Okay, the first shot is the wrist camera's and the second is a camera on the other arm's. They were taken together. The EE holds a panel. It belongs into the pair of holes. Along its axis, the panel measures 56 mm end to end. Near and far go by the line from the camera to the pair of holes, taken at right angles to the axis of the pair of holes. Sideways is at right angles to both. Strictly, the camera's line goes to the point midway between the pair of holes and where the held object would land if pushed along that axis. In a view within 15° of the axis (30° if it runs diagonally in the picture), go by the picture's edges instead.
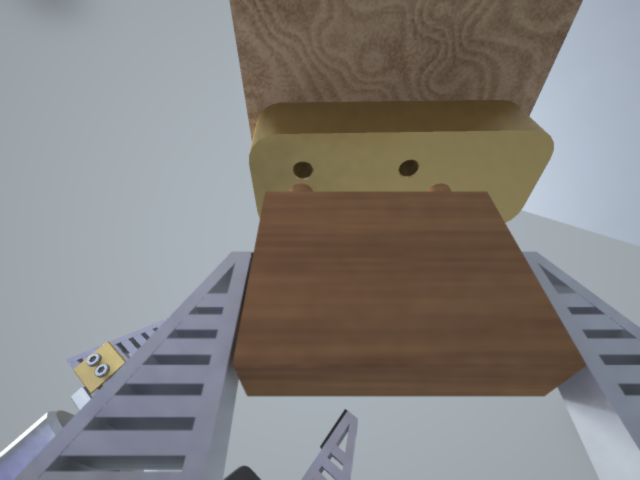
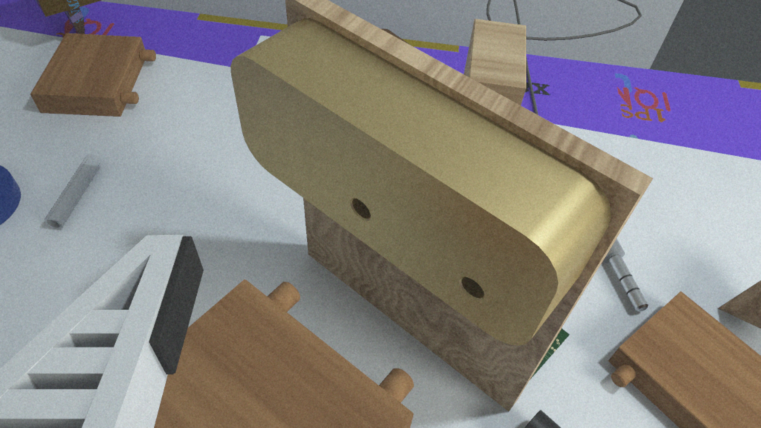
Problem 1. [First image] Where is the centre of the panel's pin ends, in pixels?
(369, 192)

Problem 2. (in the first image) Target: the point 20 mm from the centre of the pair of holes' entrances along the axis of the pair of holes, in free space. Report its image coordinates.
(362, 203)

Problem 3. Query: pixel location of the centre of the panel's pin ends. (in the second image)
(345, 331)

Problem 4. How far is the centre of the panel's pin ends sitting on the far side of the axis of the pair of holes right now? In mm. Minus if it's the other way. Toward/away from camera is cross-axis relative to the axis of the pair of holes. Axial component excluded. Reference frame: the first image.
-10.2

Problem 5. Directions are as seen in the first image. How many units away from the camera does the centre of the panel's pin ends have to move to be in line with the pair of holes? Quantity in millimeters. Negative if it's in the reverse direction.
10.2

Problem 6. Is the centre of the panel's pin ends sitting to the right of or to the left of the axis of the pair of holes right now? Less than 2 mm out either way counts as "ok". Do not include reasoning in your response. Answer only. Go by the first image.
right

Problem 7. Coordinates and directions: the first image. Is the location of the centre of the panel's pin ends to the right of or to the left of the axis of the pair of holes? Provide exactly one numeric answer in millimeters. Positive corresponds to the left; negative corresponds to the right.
-2.8

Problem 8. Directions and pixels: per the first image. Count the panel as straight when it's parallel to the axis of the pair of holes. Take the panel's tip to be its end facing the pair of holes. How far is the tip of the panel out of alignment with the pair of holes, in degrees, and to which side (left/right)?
2 degrees, right

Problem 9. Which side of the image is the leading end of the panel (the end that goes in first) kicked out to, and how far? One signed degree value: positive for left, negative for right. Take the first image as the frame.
-2°

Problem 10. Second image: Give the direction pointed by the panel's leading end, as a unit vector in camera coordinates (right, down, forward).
[0.62, -0.58, 0.52]

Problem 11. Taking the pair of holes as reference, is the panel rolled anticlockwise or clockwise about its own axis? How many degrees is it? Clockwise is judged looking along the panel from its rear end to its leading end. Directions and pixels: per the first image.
0 deg

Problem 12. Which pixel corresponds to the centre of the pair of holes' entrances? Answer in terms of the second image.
(413, 247)

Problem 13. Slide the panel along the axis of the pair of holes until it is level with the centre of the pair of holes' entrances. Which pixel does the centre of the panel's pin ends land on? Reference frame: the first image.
(358, 144)

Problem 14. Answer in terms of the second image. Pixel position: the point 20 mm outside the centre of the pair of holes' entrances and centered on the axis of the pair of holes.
(366, 292)

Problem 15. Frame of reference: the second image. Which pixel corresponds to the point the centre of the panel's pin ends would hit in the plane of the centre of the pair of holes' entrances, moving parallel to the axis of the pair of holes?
(410, 267)

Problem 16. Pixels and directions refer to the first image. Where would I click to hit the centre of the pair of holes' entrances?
(356, 169)

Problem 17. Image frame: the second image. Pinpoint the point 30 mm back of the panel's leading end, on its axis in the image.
(266, 414)

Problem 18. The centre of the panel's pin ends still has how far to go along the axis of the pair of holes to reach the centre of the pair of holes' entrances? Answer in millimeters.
28.0 mm

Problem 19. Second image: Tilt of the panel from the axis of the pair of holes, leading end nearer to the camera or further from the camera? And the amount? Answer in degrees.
further, 1 deg
